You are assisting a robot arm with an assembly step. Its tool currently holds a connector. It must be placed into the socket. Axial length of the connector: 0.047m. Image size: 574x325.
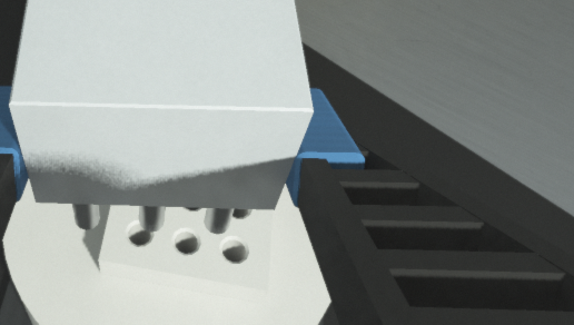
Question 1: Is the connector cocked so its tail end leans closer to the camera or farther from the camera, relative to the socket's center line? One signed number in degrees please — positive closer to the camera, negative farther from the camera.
2
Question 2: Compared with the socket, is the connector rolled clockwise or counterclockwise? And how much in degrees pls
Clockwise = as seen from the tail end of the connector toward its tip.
Counterclockwise, 9 deg
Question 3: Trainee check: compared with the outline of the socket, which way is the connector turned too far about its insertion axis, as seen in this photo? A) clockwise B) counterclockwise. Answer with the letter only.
B
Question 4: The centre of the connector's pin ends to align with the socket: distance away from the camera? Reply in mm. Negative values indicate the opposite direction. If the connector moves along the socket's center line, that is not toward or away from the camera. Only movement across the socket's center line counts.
16.1
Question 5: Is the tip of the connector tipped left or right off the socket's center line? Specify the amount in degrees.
Left, 1 deg
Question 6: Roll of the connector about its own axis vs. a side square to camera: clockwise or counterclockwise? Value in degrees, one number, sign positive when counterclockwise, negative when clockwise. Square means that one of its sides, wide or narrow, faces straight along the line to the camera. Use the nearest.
2
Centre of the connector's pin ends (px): (151,190)
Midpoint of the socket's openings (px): (189,219)
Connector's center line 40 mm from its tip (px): (157,62)
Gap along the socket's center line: 44.5 mm
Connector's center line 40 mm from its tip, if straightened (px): (151,56)
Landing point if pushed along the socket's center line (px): (152,278)
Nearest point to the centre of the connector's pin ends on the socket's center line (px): (198,123)
